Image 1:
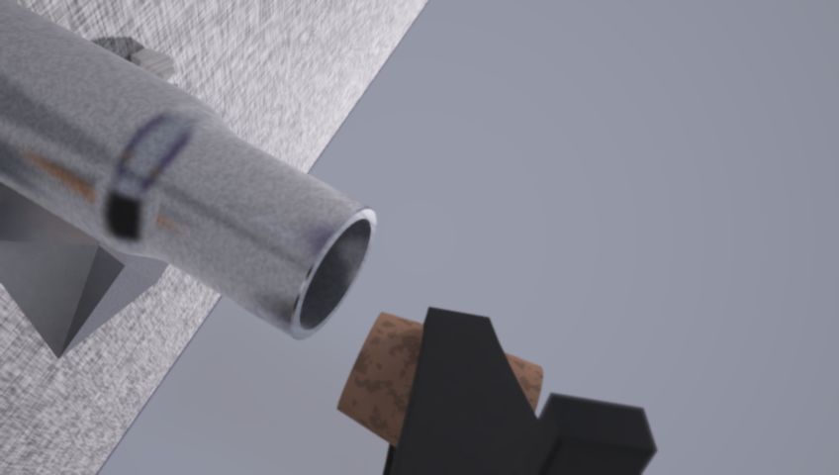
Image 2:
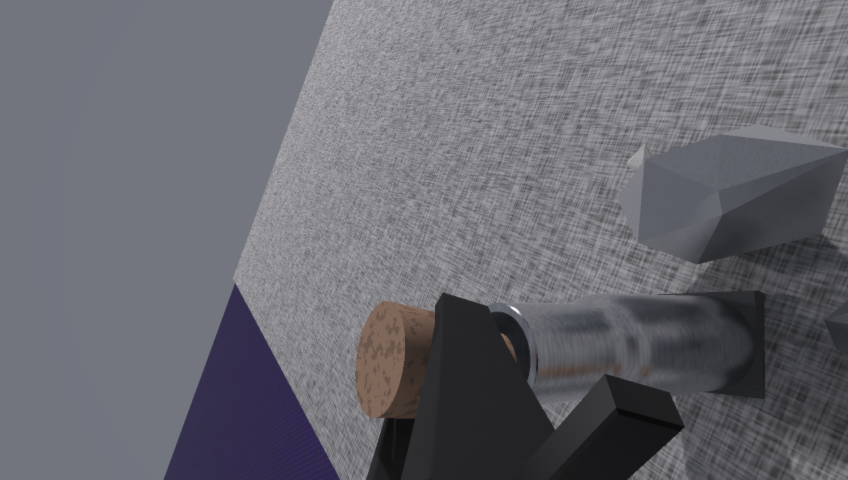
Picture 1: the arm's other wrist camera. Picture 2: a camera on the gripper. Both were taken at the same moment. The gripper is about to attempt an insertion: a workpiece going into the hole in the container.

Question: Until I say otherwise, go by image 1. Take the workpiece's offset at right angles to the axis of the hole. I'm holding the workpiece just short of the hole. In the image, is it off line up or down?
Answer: down
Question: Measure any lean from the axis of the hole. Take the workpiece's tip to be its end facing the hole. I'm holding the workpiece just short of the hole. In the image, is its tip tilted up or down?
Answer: Down
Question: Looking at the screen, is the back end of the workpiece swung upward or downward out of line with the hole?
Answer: upward
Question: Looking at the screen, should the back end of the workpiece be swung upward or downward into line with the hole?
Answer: downward
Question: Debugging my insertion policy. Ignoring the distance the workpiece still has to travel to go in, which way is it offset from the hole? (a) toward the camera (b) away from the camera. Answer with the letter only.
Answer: a
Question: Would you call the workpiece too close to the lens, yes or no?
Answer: Yes
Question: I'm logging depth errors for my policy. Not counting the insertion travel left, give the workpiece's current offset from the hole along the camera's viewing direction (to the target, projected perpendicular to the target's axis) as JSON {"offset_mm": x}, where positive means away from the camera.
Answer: {"offset_mm": -2.2}
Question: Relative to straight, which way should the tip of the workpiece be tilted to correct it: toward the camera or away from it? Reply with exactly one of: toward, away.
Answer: away
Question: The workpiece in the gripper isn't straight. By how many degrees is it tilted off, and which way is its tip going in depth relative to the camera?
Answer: 8°, tip toward the camera
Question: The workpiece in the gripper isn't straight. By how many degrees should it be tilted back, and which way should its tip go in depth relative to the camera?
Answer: 8°, tip away from the camera
